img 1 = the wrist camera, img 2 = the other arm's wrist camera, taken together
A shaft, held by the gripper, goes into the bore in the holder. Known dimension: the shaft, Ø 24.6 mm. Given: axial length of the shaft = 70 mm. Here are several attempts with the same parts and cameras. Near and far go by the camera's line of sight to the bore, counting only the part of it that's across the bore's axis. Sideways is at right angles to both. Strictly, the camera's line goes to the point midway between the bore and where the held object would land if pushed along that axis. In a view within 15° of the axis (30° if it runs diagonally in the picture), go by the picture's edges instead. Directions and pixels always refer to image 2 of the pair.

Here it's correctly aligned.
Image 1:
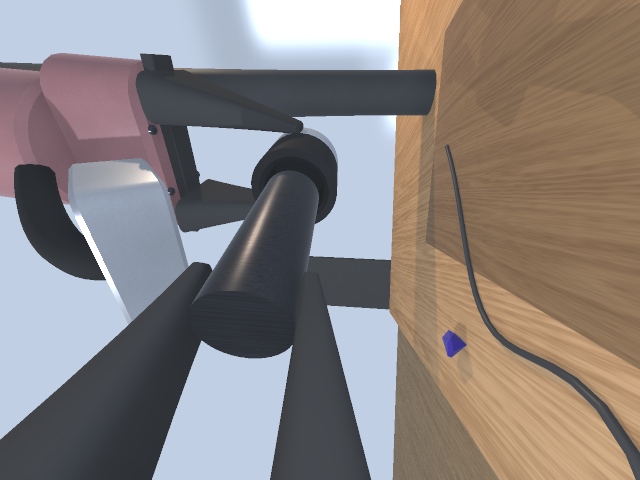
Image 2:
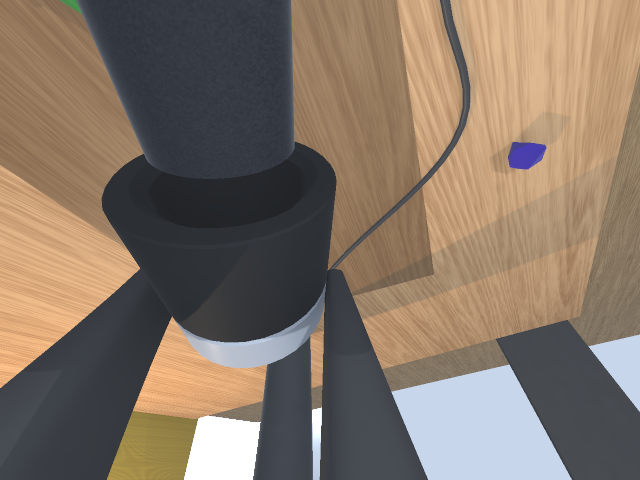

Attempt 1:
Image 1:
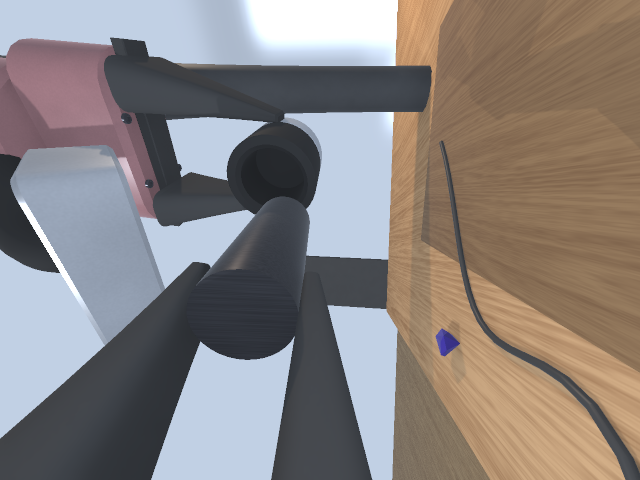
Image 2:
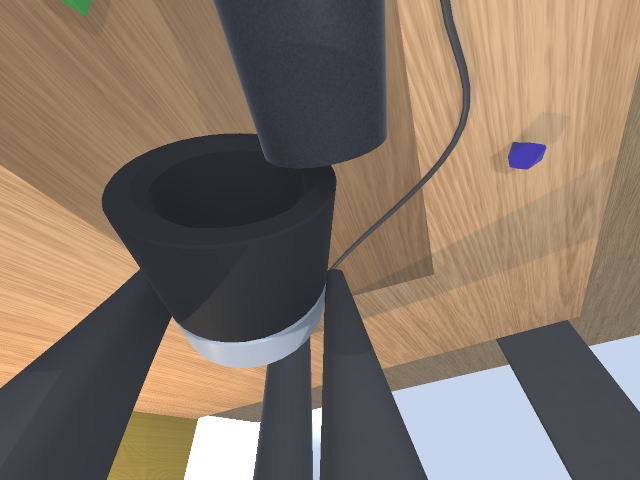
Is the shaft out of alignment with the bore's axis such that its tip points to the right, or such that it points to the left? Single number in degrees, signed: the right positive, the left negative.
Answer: 12.6
